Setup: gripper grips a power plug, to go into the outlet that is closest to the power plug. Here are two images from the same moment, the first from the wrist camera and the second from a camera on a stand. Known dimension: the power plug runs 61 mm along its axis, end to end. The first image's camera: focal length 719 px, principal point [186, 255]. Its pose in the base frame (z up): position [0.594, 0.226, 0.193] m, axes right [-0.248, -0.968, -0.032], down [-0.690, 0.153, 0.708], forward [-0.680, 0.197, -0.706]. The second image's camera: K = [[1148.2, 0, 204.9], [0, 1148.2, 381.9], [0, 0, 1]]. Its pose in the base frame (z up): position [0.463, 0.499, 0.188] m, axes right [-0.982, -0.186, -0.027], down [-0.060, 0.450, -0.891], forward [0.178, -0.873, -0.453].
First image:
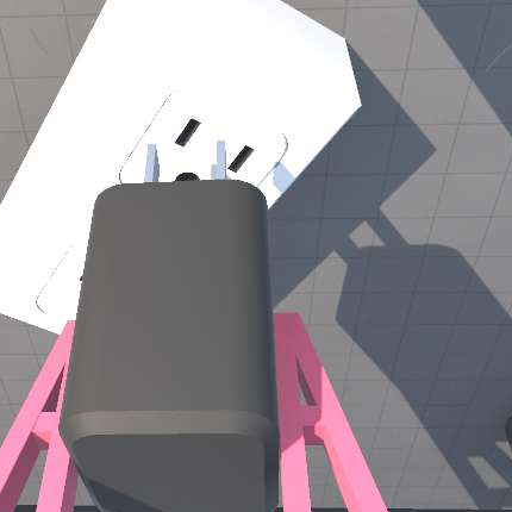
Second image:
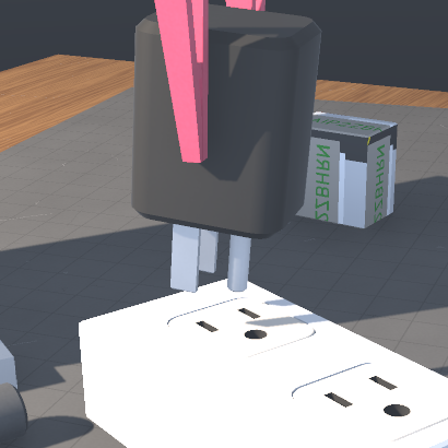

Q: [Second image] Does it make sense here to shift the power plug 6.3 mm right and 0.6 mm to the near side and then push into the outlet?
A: Not yet. Tilt the power plug's tail end 4.7 deg left and 2.3 deg to the far side, pivoting on its tip. Turn it 34.9 deg clockwise, as seen from its tail end. Then make that move, and guide it straight in.
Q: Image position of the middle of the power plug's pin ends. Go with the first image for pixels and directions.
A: [190, 173]
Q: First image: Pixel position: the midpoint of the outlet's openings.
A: [201, 163]
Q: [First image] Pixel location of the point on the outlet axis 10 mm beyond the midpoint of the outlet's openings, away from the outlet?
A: [200, 194]
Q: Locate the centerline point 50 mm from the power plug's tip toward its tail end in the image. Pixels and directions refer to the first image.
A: [179, 410]
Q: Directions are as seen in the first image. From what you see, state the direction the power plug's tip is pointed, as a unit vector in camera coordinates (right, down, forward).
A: [0.03, -0.77, 0.64]
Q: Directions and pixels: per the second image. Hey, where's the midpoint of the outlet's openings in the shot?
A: [240, 326]
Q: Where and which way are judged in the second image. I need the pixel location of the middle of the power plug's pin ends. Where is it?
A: [213, 284]
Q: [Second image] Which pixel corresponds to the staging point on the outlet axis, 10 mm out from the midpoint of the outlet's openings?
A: [240, 288]
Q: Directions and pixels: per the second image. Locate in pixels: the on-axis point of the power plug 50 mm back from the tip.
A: [226, 73]
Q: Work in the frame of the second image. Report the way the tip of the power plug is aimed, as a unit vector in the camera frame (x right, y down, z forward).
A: [-0.05, 0.87, 0.49]
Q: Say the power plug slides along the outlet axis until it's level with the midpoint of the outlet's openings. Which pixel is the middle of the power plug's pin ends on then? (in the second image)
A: [214, 326]
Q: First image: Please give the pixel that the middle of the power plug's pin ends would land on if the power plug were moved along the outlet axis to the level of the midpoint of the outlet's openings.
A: [191, 139]
